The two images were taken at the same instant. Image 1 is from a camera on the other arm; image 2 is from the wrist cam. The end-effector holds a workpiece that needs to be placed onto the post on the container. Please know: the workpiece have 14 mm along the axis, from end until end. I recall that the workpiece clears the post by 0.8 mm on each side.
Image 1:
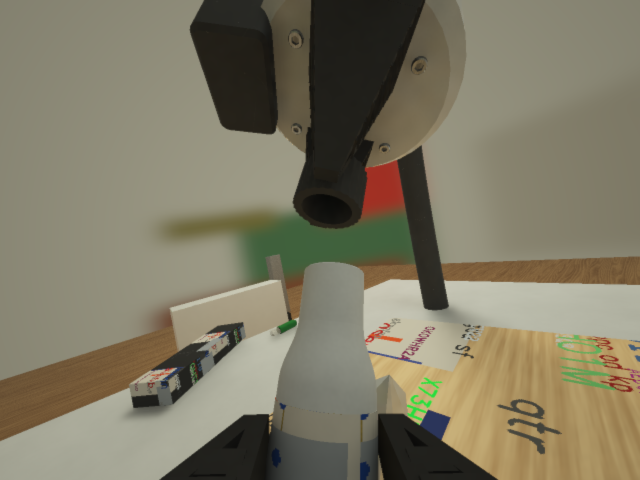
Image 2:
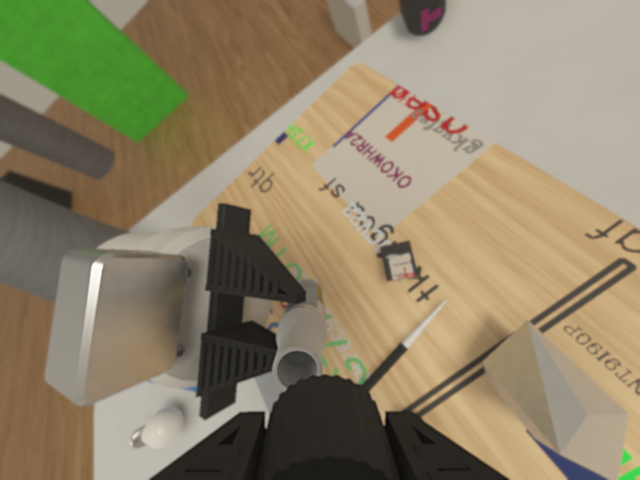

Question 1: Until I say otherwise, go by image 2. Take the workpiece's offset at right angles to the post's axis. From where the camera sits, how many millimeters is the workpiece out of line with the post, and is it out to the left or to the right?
7 mm, to the right
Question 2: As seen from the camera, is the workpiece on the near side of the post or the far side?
near
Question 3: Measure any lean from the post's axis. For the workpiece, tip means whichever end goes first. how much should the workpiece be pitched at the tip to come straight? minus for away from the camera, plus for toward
-7°
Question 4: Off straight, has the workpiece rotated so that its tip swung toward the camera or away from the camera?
Toward the camera
